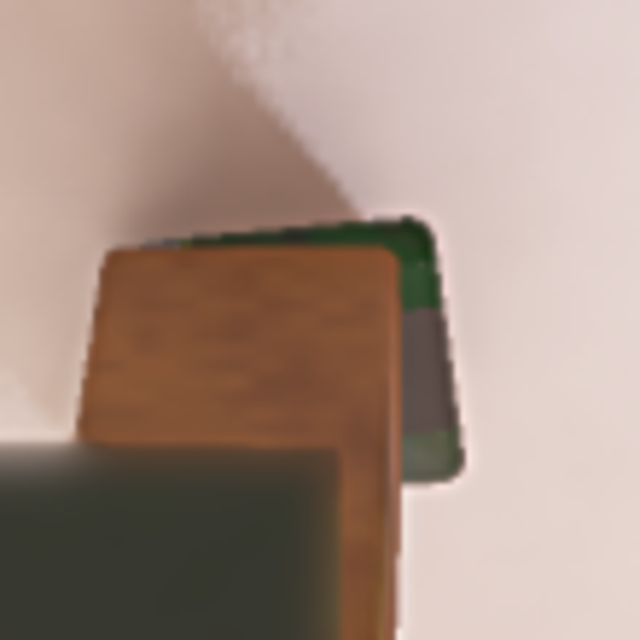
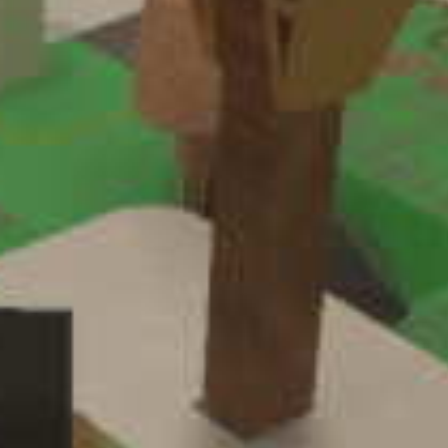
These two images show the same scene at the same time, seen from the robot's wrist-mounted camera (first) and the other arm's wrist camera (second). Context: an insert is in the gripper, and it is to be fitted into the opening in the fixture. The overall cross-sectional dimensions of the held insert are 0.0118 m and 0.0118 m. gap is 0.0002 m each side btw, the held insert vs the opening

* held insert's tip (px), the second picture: [257, 402]
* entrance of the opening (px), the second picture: [249, 408]
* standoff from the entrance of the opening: 0 mm

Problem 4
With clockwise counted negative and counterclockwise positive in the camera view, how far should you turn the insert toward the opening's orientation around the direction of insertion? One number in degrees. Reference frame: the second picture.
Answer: +6°

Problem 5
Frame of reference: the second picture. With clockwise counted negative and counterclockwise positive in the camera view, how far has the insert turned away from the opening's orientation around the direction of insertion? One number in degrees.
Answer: -6°
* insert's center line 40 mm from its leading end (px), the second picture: [277, 152]
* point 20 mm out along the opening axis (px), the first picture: [278, 629]
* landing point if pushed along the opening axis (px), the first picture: [254, 376]
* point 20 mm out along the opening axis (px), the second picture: [258, 289]
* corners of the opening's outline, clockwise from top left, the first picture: [125, 243], [432, 213], [468, 481], [172, 509]
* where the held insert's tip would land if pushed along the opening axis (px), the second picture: [257, 402]

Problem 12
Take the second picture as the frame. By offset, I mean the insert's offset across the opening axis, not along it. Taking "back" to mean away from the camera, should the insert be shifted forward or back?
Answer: forward
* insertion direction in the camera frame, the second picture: [-0.03, 0.79, 0.61]

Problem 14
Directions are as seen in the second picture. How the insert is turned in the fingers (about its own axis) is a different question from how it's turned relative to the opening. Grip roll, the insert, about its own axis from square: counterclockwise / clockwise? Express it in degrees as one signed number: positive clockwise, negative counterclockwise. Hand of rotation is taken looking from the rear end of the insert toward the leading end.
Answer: -1
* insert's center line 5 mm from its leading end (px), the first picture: [248, 440]
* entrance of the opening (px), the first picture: [299, 364]
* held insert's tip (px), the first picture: [254, 378]
